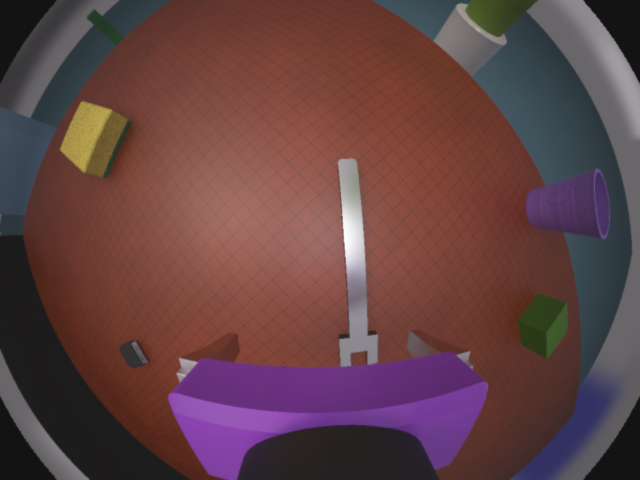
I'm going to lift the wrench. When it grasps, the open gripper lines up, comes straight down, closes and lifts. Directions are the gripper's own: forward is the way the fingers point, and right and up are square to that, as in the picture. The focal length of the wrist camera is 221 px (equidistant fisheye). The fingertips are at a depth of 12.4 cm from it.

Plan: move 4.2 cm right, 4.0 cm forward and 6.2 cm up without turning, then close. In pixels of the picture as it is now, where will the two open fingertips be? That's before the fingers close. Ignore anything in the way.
(306, 241) and (439, 239)

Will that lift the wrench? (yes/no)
yes
